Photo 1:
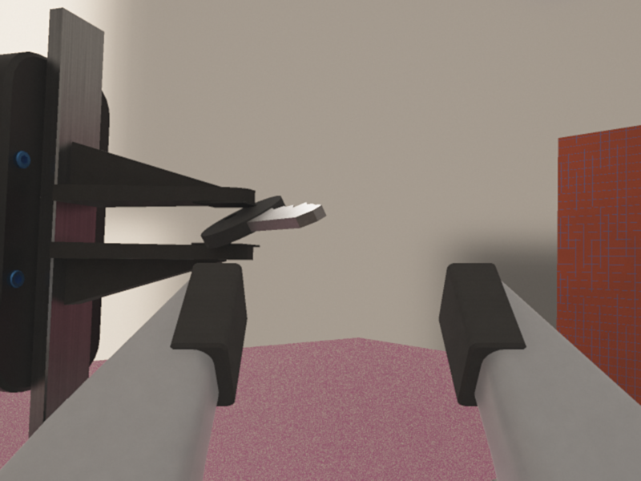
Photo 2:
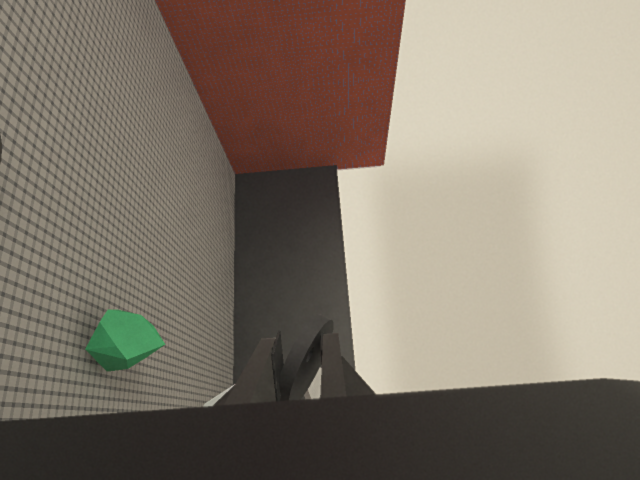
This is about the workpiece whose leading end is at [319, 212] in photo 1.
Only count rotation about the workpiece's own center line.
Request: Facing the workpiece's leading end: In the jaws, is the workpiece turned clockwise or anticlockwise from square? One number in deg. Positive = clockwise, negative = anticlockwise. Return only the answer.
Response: -30.9

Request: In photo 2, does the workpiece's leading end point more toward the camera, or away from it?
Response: Away

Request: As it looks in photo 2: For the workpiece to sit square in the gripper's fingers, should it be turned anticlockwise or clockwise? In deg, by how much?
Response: Anticlockwise, 30.9°

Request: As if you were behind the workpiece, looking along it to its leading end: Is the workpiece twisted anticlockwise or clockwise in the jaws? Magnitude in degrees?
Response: Clockwise, 30.9°
